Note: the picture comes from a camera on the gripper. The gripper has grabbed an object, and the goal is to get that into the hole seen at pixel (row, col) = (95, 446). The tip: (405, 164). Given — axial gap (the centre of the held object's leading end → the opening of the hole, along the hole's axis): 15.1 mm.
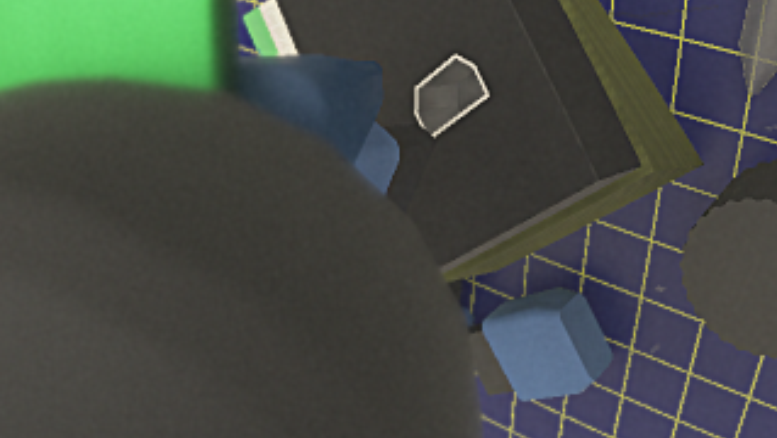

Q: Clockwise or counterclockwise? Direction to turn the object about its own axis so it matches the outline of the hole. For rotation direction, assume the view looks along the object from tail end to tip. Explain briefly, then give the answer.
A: Across its tip, its midline runs from (390, 150) to (421, 179)
Matched to the hole, that would run from (395, 143) to (415, 186)
So it's rolled about 27° counterclockwise
=> Clockwise

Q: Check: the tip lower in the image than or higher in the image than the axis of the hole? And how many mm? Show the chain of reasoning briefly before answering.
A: Tip at (405, 164), hole at (446, 95)
Gap along the axis ≈ 15.1 mm
Pushed straight in, it lands at (455, 152)
Its miss has a component of 58.0 px down in the image
Scale that way ≈ 4.56 px/mm
Offset = 58.0 / 4.56 = 12.7 mm
=> Lower, 12.7 mm

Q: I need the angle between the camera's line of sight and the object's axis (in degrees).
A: 46°

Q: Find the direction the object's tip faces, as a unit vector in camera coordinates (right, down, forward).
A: [0.66, -0.21, 0.72]

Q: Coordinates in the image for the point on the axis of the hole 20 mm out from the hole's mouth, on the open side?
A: (377, 106)

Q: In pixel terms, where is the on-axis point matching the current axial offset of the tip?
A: (395, 103)

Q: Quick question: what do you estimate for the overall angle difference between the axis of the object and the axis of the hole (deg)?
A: 3°
